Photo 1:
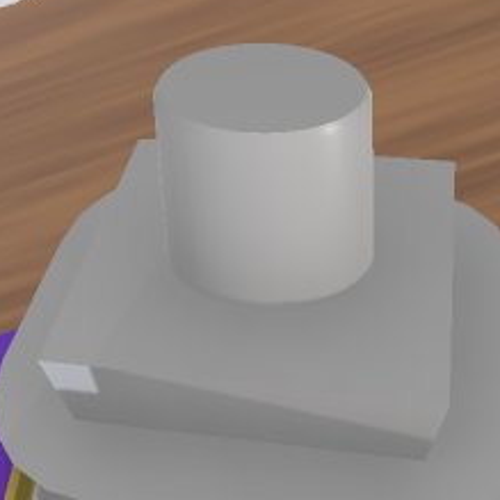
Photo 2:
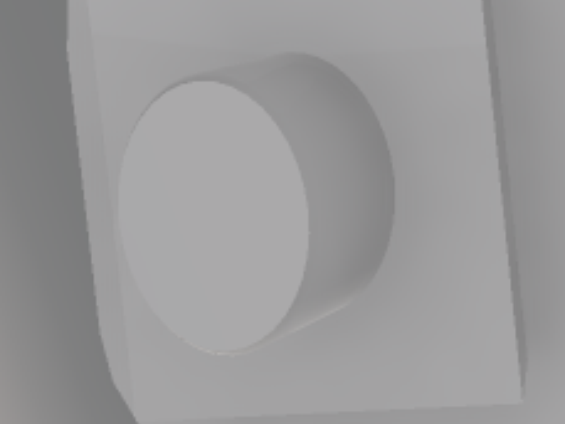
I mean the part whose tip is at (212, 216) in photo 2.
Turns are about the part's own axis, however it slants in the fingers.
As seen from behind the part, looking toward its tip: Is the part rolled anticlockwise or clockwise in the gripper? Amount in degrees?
Anticlockwise, 10°
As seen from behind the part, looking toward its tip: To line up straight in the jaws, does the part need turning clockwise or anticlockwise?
Clockwise
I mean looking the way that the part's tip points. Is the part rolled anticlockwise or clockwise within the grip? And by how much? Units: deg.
Anticlockwise, 10°
